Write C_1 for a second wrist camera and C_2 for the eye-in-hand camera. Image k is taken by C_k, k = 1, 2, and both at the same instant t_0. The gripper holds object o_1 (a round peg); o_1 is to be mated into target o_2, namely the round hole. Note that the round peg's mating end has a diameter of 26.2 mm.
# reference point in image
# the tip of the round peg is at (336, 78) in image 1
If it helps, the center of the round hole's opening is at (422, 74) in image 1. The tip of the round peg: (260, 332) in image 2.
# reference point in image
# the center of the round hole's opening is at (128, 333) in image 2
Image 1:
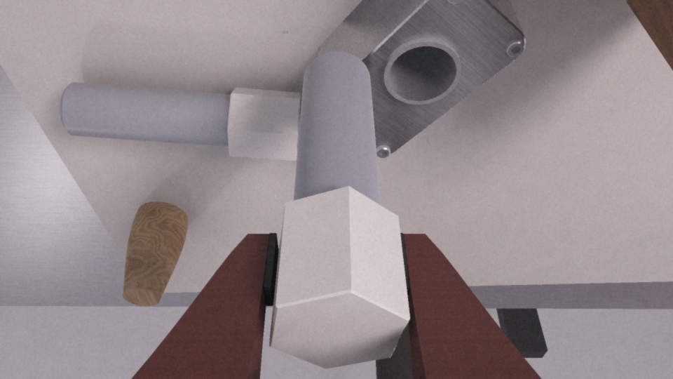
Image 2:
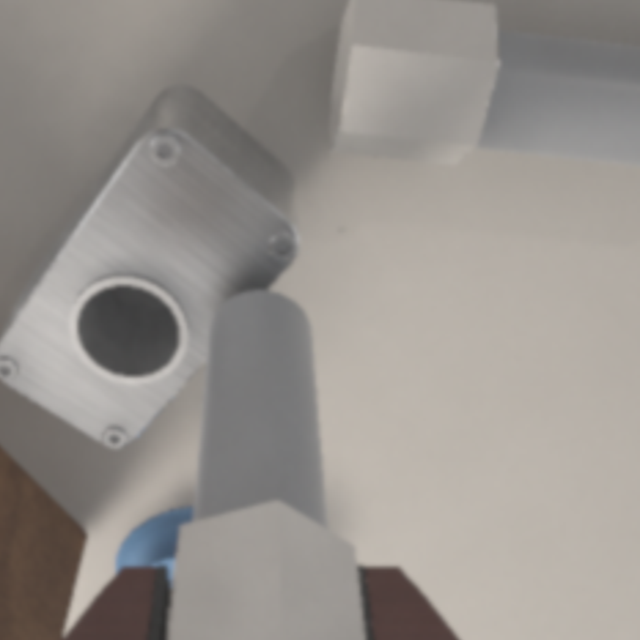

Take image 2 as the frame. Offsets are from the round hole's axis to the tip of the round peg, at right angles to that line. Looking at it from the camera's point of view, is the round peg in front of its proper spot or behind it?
front
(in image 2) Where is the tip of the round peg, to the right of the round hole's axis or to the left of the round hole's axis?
Right
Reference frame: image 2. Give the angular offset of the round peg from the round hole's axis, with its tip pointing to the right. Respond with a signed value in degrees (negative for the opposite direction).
-0.9
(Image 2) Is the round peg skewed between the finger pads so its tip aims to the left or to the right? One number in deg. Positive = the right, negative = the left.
0.0
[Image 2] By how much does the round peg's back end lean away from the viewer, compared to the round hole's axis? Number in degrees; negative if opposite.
5.3
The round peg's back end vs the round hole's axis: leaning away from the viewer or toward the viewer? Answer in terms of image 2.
Away
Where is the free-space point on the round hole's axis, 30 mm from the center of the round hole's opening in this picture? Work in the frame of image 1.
(431, 127)
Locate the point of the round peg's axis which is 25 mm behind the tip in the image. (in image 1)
(336, 116)
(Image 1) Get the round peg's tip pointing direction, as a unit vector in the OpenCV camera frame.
[0.00, -0.70, 0.72]
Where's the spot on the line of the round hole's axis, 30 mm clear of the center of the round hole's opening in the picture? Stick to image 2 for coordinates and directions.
(112, 394)
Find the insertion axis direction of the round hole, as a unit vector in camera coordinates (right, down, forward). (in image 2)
[0.00, -0.63, 0.78]
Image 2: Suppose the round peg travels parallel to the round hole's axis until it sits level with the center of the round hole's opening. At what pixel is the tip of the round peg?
(260, 329)
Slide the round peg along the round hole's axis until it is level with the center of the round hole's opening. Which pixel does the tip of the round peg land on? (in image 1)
(336, 76)
